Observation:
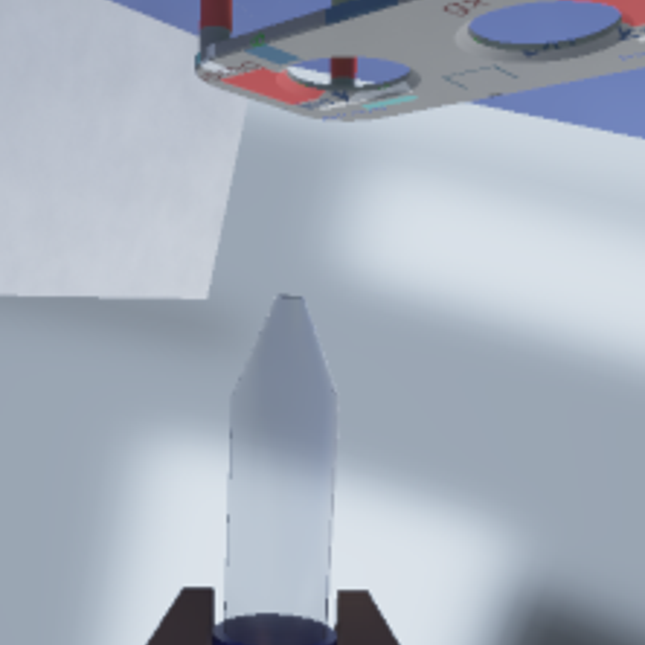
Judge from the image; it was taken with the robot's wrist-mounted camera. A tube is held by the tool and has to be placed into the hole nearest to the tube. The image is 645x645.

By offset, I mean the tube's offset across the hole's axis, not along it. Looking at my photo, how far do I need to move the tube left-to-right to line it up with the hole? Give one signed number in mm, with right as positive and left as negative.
+8.4 mm
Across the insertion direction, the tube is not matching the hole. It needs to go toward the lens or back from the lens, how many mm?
Back from the lens, 3.2 mm.
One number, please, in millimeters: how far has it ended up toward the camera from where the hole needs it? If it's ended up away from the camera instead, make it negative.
+3.2 mm
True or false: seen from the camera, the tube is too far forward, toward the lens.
True
